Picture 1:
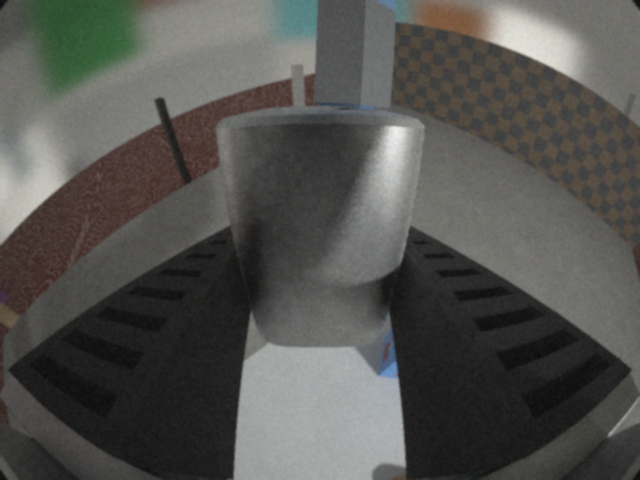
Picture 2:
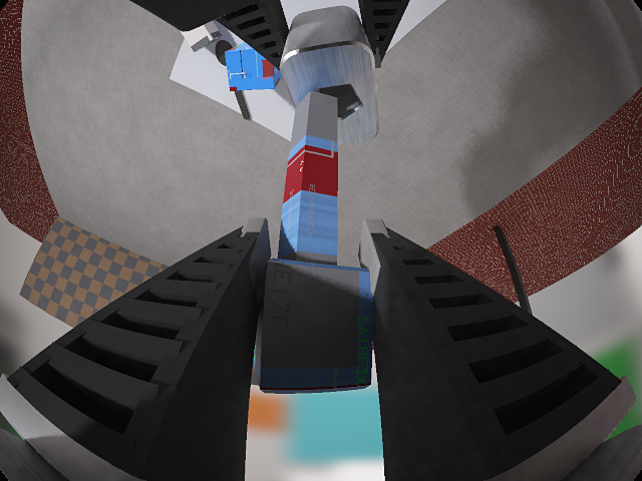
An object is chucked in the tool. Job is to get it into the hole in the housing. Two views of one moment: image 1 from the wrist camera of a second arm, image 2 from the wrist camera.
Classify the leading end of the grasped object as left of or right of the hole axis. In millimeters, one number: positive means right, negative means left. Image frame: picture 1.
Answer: 7.0
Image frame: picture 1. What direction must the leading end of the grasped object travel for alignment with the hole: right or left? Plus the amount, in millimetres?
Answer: left, 7.0 mm
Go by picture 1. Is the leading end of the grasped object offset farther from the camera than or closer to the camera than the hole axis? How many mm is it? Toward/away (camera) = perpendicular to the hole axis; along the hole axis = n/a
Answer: farther, 0.4 mm
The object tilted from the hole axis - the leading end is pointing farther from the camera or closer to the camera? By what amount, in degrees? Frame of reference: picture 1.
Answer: closer, 0.4°
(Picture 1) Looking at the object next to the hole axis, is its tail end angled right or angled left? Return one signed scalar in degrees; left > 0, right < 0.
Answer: -2.0
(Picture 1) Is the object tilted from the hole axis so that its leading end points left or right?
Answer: left
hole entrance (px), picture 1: (315, 108)
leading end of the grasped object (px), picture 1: (350, 107)
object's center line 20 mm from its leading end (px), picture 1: (354, 17)
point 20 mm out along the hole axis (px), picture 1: (315, 17)
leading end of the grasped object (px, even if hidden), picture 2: (318, 106)
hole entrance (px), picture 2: (338, 102)
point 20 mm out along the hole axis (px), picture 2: (340, 142)
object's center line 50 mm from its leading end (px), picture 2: (310, 239)
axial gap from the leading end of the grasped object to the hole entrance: 0.4 mm
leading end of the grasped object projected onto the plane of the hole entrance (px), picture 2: (318, 105)
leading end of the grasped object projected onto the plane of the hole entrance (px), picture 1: (350, 109)
